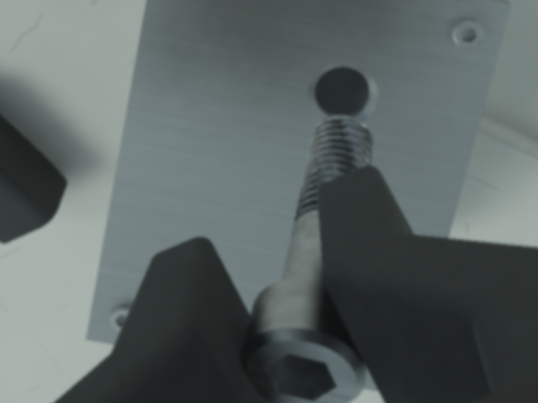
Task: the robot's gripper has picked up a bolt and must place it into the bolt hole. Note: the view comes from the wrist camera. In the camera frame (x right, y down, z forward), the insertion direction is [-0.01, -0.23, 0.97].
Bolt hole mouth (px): (342, 95)
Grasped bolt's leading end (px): (343, 138)
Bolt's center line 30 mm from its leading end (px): (309, 331)
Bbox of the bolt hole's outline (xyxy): [314, 69, 370, 122]
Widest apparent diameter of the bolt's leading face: 60 px
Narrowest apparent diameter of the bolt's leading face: 46 px
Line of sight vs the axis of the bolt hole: 20.5°
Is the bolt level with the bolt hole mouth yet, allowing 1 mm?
No
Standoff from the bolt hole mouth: 24.6 mm
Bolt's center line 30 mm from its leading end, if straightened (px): (358, 259)
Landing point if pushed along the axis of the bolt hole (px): (335, 74)
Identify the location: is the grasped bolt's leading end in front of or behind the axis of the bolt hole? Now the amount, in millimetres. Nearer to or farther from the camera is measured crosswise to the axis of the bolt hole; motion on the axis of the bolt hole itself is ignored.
In front, 3.5 mm
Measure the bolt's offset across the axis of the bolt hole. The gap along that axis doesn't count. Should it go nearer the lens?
No
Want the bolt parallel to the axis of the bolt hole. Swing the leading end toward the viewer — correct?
No
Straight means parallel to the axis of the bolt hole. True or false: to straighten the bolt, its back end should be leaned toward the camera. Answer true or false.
true
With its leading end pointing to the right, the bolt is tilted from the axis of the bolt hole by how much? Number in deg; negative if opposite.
11.4
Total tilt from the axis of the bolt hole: 20.0°
